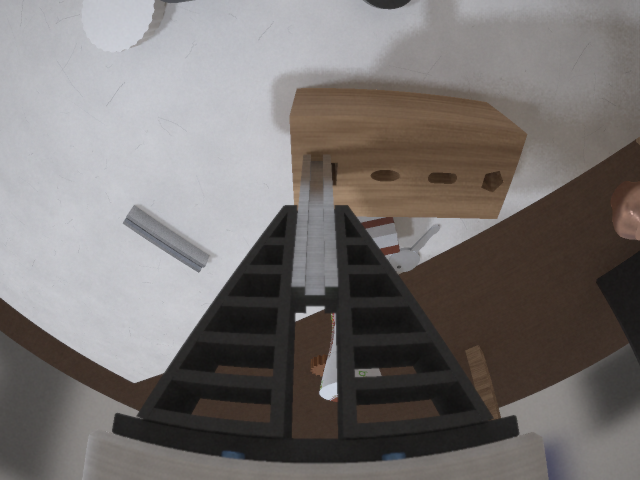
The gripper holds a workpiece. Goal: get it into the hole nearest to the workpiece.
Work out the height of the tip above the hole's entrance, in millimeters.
2.0 mm
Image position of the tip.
(317, 166)
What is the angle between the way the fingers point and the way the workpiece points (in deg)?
8°
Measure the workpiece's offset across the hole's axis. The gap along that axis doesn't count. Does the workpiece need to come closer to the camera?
No.
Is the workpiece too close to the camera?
Yes.
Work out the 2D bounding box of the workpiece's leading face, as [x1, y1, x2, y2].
[303, 154, 330, 177]
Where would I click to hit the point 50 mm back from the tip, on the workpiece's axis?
(316, 233)
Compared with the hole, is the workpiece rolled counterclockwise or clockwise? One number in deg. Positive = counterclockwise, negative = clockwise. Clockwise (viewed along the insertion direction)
0
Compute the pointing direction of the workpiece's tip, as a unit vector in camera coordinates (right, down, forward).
[0.00, -0.67, 0.74]
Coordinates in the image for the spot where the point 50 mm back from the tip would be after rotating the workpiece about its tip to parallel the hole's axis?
(316, 233)
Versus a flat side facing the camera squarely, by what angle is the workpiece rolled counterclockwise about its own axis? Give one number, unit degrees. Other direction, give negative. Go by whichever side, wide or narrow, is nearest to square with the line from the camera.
1
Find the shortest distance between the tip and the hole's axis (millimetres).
6.9 mm
